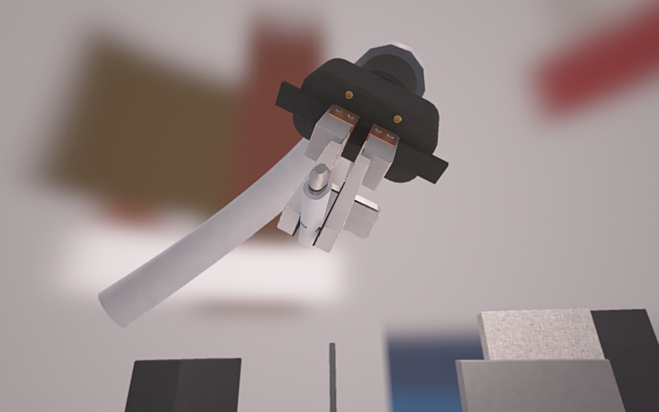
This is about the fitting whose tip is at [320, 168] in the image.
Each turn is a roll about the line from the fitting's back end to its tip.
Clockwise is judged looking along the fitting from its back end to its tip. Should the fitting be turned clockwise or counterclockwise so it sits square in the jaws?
clockwise

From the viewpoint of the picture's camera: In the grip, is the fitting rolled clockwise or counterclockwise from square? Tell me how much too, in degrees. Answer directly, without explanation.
19.9 degrees clockwise

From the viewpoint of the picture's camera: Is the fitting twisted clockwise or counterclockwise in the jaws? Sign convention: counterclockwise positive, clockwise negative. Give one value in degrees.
-19.9
